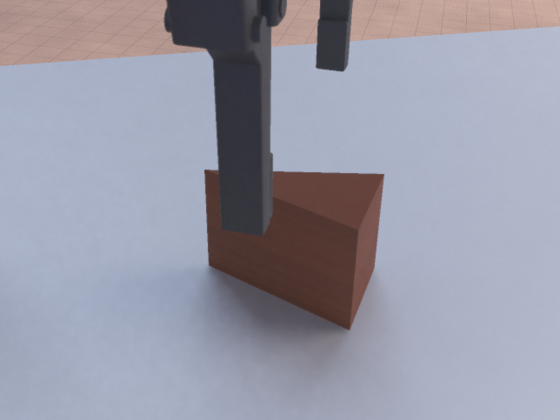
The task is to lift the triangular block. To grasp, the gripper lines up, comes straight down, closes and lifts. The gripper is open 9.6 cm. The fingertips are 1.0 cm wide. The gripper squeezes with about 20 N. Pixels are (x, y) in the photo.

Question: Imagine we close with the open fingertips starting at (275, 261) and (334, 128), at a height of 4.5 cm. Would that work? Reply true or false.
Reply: false
